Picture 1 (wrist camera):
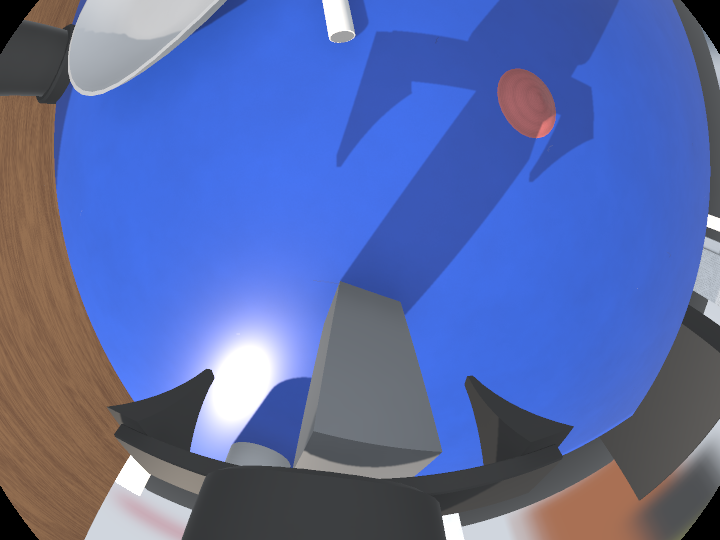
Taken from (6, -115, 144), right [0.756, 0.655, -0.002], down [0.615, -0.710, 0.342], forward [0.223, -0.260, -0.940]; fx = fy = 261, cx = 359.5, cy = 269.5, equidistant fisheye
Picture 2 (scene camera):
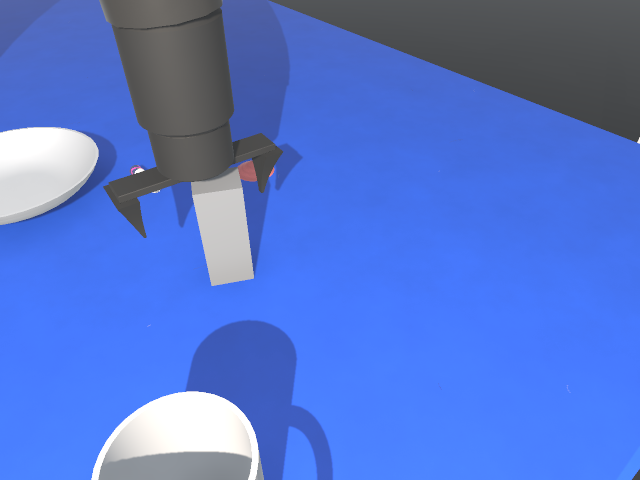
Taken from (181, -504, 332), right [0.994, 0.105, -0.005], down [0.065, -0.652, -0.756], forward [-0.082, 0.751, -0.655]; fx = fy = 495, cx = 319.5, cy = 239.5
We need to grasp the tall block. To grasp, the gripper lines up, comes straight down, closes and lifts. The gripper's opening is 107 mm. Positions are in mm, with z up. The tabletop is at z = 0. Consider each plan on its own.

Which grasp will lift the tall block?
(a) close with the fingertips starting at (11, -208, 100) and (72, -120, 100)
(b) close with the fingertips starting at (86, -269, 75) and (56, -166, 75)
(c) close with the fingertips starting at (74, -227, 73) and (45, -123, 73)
(c)

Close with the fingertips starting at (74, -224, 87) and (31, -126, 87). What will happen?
It's held firmly, and lifts cleanly.
